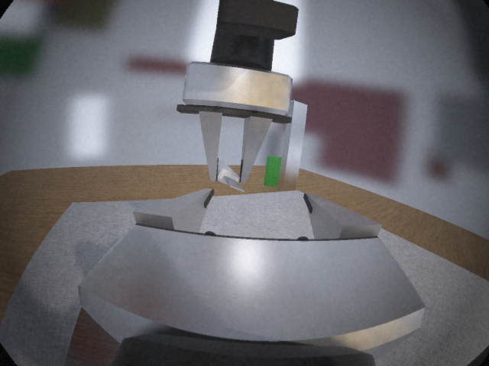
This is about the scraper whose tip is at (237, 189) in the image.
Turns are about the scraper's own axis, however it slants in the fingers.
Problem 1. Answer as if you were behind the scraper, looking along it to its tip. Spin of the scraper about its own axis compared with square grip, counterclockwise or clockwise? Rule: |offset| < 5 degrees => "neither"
counterclockwise

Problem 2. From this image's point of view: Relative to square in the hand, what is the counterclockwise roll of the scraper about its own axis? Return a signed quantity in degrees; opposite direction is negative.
-21

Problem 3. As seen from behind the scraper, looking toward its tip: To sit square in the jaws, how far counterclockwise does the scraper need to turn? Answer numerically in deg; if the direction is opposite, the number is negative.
-21

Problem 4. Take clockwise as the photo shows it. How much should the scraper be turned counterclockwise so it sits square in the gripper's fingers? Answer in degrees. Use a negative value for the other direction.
21
